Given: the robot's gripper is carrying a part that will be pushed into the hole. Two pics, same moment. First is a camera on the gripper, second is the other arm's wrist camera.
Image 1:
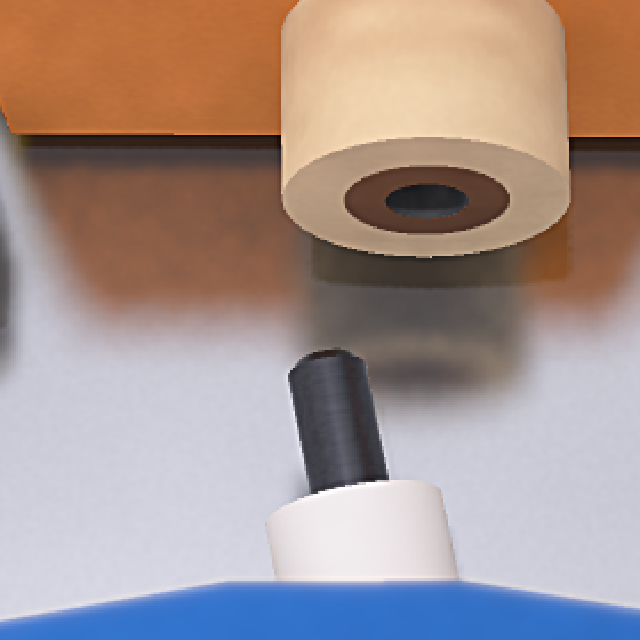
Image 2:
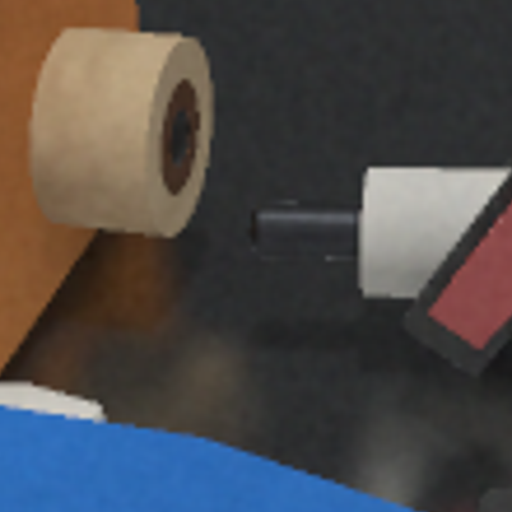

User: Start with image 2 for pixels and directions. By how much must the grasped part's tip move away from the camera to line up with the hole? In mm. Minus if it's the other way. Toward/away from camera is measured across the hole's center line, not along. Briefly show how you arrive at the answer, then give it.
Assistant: Image 2: leading end at (253, 228), hole at (179, 137)
Image 1: leading end at (324, 359), hole at (427, 200)
Let g be the gap along the axis, d the offset away from image 2's camera, and s the offset downward in image 2
s ≈ 8.1 mm
In image 2 it looks 8.0 mm out along the axis: 0.95 g + 0.32 d - 0.01 s = 8.0
In image 1 it looks -7.4 mm across the axis (right is positive): 0.83 d - 0.56 s = -7.4
Solving: g = 9.7 mm, d = -3.5 mm
Answer: 3.5
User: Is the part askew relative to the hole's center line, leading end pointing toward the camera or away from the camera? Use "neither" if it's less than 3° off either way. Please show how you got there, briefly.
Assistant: Leading end at (253, 228)
10 mm back along its center line: (356, 231)
If it were straight, that would be at (353, 240)
The difference has a component of 3.8 px away from the camera
At about 2.57 px/mm, that's 3.8 / 2.57 = 1.5 mm
Its tail end leans asin(1.5 / 10) = 9° that way, so its leading end points toward the camera
Answer: Toward
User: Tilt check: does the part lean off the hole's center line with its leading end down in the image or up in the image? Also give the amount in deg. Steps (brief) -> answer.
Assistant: Leading end at (253, 228)
10 mm back along its center line: (356, 231)
If it were straight, that would be at (353, 240)
The difference has a component of 9.1 px up in the image
At about 10.53 px/mm, that's 9.1 / 10.53 = 0.9 mm
Its tail end leans asin(0.9 / 10) = 5° that way, so its leading end points down in the image
Answer: Down, 5°
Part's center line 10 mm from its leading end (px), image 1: (351, 495)
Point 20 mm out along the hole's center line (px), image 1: (433, 481)
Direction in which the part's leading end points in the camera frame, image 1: [-0.20, -0.96, 0.19]
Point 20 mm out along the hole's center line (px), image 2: (376, 157)
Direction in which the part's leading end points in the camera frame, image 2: [-0.98, -0.05, 0.22]
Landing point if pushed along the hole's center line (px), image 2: (159, 218)
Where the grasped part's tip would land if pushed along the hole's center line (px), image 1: (323, 229)
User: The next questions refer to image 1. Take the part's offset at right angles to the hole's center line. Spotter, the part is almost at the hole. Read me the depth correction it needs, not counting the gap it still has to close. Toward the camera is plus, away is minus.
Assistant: +4.9 mm
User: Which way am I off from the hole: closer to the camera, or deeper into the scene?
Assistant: Deeper into the scene.
